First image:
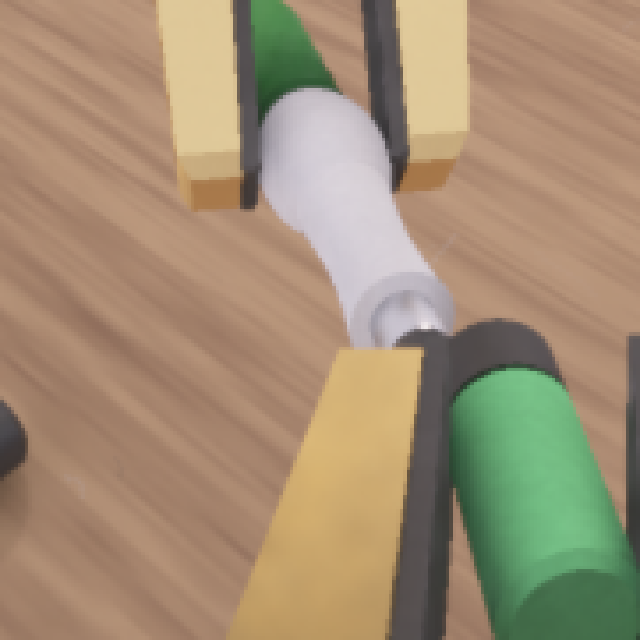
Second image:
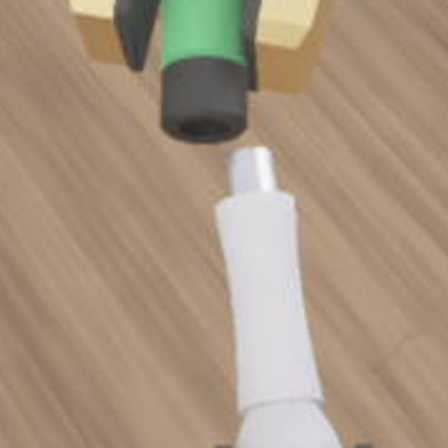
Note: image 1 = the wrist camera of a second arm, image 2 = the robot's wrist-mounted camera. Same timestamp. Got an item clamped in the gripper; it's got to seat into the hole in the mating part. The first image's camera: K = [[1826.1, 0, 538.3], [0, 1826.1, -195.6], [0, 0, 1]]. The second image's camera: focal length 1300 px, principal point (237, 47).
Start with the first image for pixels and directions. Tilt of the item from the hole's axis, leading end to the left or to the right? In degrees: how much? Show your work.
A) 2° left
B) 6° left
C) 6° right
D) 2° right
Leading end at (420, 357)
50 mm back along its center line: (277, 73)
If it were straight, that would be at (342, 66)
The difference has a component of 63.4 px to the left
At about 11.36 px/mm, that's 63.4 / 11.36 = 5.6 mm
Its back end leans asin(5.6 / 50) = 6° that way, so its leading end points to the right
So: C

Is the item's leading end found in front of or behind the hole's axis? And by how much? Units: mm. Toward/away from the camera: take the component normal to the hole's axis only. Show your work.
The first image: leading end at (420, 357), hole at (491, 374)
The second image: leading end at (248, 156), hole at (204, 130)
Let g be the gap along the axis, d the offset away from the first image's camera, and s the offset to the right in the first image
s ≈ -3.9 mm
In the first image it looks 2.5 mm out along the axis: 0.54 g - 0.84 d - 0.03 s = 2.5
In the second image it looks 2.3 mm out along the axis: 0.93 g + 0.36 d - 0.07 s = 2.3
Solving: g = 2.6 mm, d = -1.1 mm
So: in front, 1.1 mm
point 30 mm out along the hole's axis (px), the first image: (423, 171)
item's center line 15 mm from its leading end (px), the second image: (269, 319)
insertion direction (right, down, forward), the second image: [0.00, -0.90, 0.43]
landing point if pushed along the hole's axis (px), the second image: (248, 128)
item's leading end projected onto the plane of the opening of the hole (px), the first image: (426, 379)
